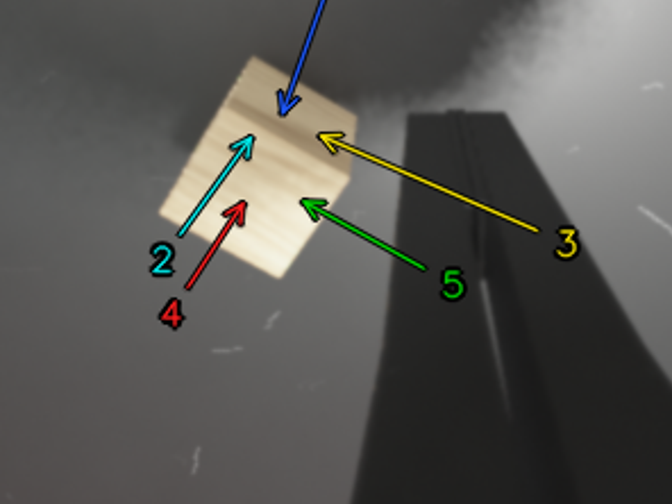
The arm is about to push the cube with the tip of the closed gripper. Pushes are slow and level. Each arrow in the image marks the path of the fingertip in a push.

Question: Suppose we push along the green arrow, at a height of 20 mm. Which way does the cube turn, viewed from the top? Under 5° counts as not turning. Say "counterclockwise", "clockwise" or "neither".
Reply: neither
